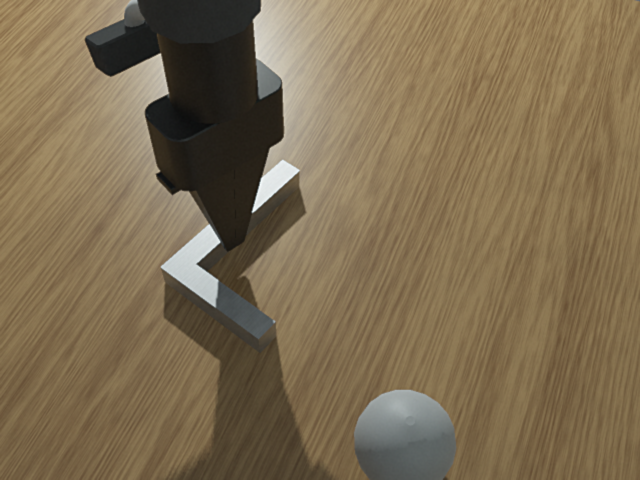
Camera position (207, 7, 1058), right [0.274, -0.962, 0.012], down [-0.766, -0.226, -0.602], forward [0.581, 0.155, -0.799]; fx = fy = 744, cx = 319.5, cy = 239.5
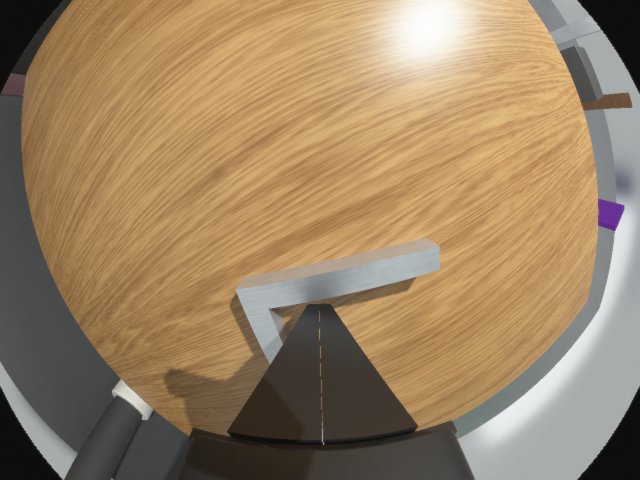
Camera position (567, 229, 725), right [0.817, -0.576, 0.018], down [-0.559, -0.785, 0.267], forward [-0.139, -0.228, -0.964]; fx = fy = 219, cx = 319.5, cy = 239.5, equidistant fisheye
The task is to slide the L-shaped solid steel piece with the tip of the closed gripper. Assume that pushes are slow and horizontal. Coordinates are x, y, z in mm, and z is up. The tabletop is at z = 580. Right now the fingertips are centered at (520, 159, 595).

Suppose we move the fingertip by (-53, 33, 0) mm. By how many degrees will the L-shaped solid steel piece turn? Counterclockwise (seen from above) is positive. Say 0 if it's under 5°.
0
